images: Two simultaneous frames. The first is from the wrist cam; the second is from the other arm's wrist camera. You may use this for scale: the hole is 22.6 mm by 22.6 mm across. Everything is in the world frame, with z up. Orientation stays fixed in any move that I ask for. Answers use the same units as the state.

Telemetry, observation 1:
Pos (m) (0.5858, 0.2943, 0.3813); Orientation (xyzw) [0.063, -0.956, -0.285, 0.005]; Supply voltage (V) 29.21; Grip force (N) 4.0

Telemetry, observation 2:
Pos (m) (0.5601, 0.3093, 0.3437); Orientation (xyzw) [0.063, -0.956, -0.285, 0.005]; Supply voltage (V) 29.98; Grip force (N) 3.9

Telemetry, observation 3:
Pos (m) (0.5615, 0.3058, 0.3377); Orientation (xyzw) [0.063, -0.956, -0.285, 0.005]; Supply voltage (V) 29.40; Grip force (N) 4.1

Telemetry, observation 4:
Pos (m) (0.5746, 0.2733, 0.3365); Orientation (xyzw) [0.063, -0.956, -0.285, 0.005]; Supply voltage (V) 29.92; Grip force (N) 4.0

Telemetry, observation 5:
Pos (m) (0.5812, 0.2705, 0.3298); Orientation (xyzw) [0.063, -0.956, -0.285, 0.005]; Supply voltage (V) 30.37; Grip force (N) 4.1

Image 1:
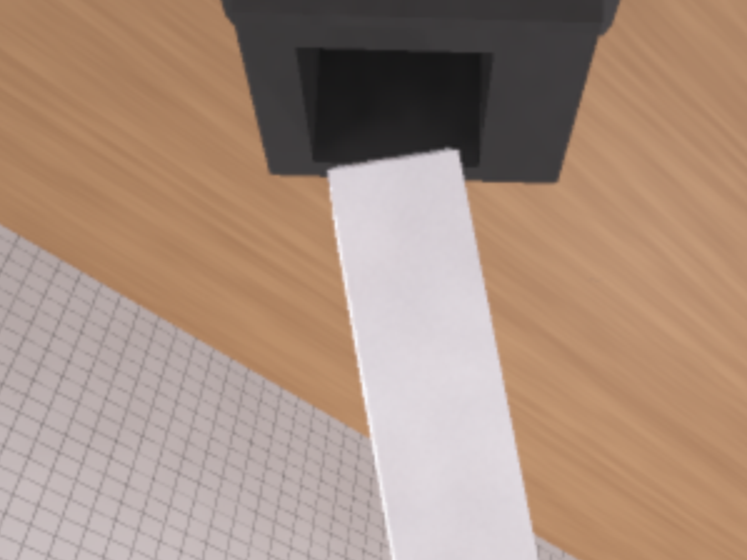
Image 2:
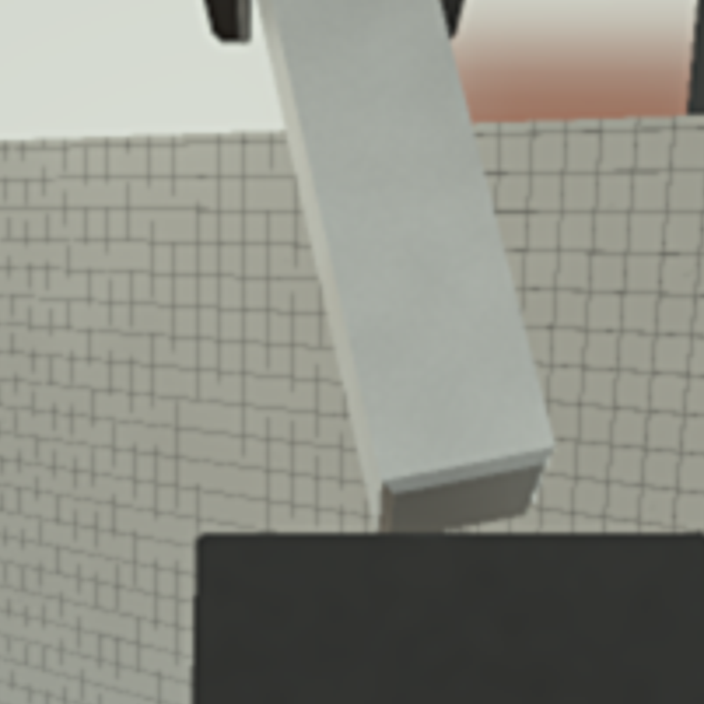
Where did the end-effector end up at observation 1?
(0.5858, 0.2943, 0.3813)
